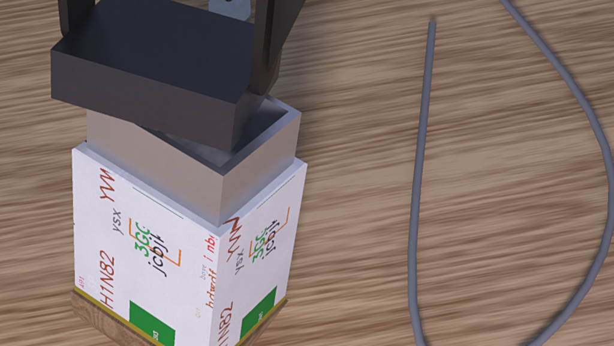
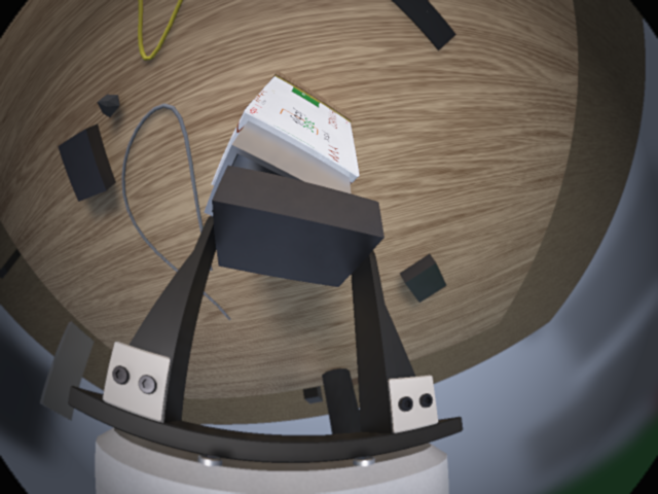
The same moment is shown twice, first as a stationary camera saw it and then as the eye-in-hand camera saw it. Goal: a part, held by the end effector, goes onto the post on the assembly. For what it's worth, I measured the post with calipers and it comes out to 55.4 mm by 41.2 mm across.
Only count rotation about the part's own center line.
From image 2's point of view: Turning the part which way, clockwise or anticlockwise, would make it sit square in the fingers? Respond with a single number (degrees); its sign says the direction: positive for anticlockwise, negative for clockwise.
0
